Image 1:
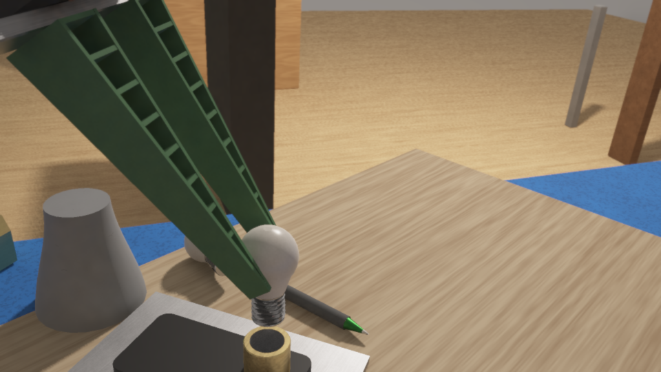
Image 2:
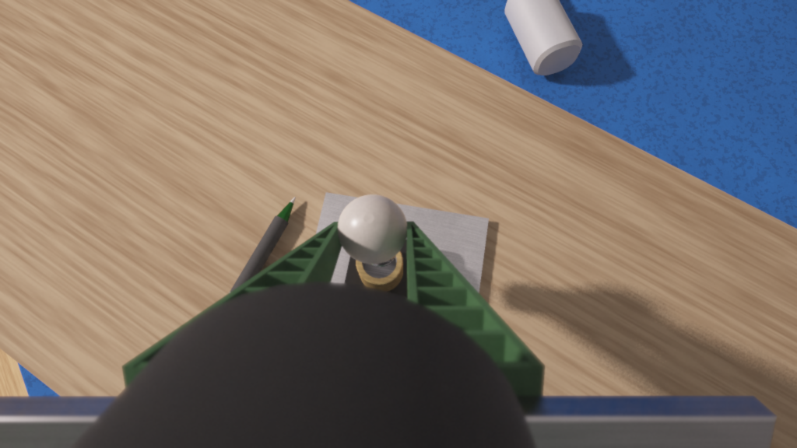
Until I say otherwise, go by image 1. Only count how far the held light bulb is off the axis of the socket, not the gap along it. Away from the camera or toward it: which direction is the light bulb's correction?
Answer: Away from the camera.

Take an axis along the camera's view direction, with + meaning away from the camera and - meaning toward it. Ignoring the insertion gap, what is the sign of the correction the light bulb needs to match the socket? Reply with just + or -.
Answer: +

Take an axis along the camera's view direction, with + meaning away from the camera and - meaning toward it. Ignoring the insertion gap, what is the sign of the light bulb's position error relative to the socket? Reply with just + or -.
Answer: -

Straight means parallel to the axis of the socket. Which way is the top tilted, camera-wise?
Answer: Away from the camera.

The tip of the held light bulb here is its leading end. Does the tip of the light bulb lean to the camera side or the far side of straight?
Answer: It leans to the camera side, by 2.4°.

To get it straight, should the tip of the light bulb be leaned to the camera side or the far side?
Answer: Lean it 2.4° to the far side.
